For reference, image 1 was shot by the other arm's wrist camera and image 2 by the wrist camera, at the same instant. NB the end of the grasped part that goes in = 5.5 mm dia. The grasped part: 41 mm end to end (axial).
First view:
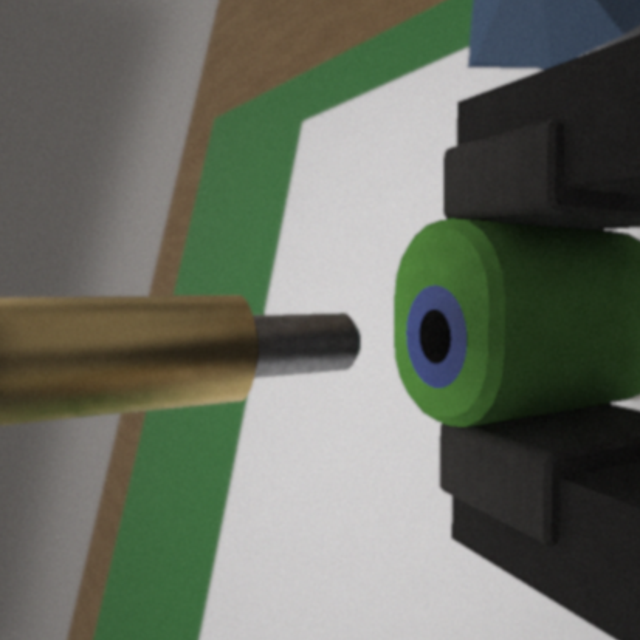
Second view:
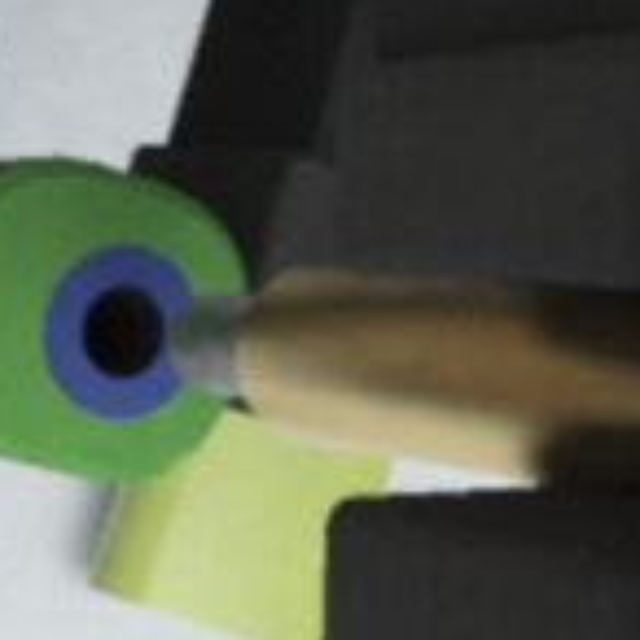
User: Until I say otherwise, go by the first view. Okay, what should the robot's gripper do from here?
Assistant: It's lined up and straight, so slide it straight in.
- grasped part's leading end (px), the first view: (351, 341)
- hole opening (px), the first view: (435, 336)
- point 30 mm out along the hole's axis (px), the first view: (121, 354)
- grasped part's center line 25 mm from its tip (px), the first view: (49, 358)
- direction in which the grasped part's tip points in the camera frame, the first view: [0.81, 0.02, 0.59]
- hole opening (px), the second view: (123, 332)
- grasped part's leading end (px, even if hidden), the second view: (204, 341)
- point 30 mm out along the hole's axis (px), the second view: (417, 364)
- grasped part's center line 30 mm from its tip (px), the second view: (555, 380)
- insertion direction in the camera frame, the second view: [-0.56, 0.01, 0.83]
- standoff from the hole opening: 10 mm
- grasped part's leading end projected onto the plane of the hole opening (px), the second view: (123, 332)
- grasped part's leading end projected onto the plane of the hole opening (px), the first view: (435, 336)
